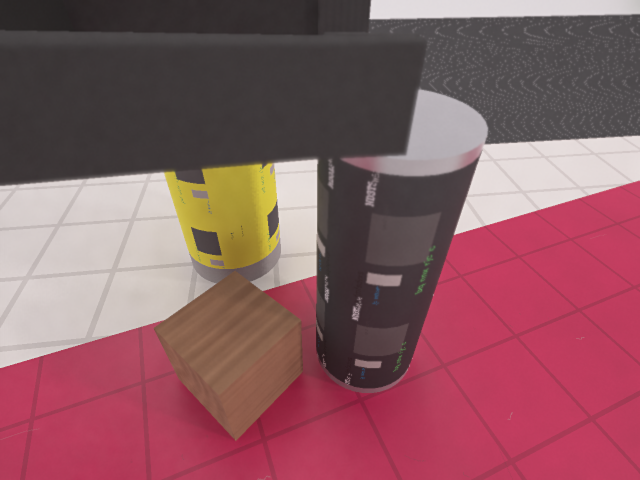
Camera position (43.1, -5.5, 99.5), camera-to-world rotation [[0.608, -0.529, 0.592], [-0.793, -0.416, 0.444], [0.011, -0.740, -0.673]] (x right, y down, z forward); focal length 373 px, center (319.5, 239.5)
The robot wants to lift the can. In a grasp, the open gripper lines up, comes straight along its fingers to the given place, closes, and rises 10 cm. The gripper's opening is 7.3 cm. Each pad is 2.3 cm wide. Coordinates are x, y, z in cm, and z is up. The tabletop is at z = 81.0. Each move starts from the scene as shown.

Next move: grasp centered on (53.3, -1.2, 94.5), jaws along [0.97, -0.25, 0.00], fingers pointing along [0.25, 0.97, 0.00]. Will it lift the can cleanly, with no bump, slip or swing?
Yes.

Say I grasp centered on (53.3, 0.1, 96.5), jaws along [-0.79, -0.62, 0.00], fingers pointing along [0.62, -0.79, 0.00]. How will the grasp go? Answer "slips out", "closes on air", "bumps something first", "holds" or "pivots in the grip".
closes on air

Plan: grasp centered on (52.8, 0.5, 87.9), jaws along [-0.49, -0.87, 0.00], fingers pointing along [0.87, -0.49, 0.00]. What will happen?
It slips out as the fingers close.

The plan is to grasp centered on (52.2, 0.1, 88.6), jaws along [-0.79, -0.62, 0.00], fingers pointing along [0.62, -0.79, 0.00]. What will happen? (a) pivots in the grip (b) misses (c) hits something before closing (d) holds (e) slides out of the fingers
e

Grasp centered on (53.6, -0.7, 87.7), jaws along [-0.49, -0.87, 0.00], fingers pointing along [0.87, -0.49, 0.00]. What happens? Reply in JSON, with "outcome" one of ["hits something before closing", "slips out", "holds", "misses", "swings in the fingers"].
{"outcome": "holds"}

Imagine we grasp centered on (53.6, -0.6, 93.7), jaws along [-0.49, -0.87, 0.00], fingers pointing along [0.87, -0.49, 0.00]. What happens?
It's held firmly, and lifts cleanly.

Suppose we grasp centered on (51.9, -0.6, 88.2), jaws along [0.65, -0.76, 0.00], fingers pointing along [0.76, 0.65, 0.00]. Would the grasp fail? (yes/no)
yes

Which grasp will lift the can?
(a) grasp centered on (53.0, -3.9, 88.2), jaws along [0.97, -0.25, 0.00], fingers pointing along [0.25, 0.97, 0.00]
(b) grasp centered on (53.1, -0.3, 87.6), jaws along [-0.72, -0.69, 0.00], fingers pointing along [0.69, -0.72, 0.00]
(b)

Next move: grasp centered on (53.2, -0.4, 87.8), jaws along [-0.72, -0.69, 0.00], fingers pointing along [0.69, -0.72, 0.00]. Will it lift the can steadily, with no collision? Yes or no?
Yes
